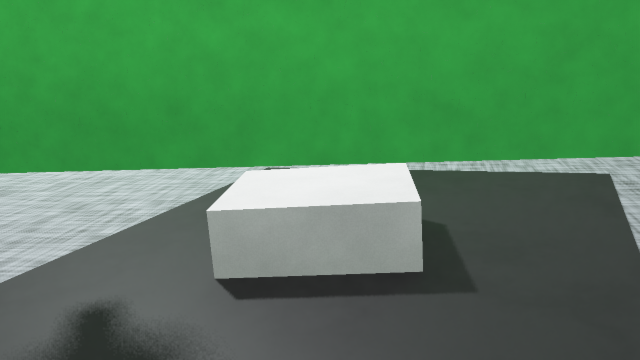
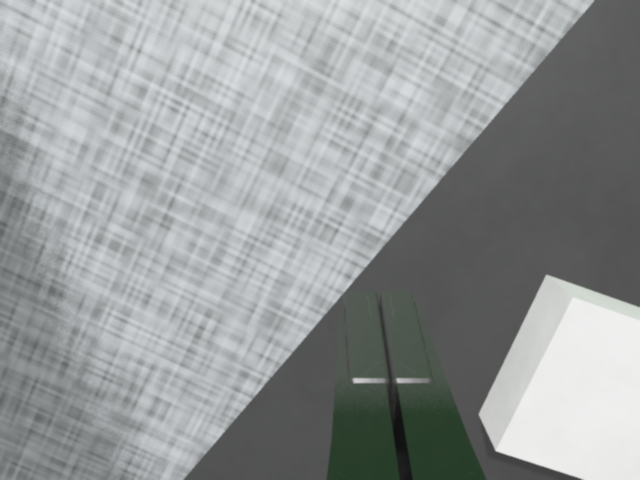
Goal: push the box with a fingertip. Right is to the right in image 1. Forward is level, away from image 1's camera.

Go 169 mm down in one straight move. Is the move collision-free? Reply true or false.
true
